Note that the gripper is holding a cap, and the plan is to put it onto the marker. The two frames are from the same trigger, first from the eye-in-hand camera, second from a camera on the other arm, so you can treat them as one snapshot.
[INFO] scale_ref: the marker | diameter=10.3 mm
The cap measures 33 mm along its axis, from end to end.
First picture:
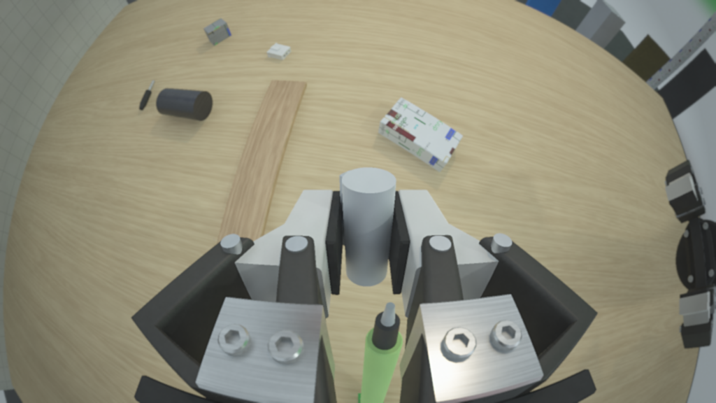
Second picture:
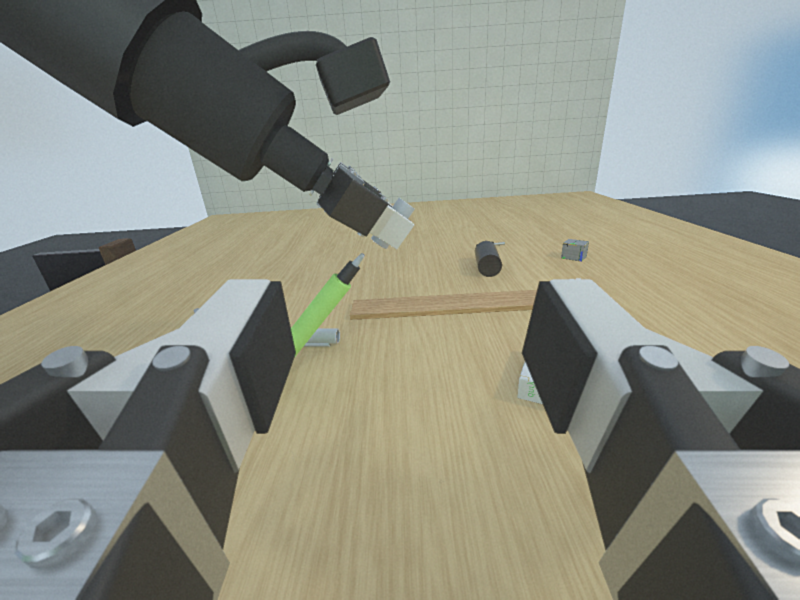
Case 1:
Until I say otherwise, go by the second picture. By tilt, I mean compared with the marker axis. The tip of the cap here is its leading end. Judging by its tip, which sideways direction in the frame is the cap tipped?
Right
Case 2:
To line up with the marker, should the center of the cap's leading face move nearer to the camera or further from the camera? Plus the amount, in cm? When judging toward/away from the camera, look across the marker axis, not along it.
0.95 cm nearer
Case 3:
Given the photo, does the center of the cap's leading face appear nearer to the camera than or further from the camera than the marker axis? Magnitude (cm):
0.95 cm further
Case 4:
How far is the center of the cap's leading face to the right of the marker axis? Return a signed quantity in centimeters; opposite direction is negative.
0.39
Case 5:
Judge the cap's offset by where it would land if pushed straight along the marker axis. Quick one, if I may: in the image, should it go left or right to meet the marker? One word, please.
left
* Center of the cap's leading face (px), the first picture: (366, 271)
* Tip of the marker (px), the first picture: (390, 305)
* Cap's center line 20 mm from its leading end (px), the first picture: (367, 222)
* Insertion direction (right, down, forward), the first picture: [-0.02, 0.87, 0.50]
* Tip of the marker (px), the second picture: (363, 254)
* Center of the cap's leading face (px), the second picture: (378, 243)
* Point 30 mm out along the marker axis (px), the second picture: (390, 219)
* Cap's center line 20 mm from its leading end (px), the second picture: (395, 219)
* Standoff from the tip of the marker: 1.09 cm
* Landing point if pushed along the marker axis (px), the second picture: (369, 255)
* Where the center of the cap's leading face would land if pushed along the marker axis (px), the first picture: (365, 292)
